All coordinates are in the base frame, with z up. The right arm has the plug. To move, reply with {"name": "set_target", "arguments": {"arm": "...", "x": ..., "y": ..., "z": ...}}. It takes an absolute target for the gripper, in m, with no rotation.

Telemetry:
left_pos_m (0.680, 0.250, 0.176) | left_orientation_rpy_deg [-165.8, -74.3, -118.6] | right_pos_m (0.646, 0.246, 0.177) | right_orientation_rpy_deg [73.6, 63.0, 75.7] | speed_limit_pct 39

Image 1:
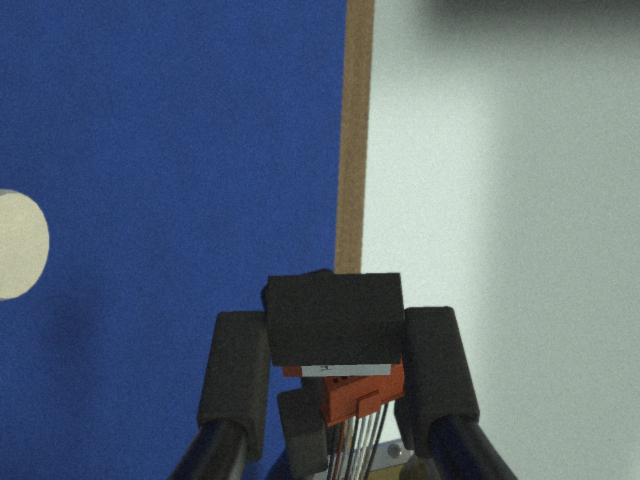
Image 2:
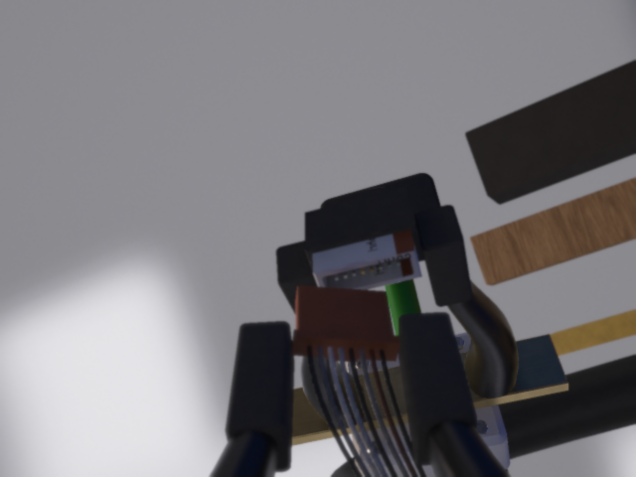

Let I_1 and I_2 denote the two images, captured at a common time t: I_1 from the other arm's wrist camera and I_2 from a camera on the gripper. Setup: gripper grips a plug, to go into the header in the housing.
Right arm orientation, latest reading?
[73.6, 63.0, 75.7]
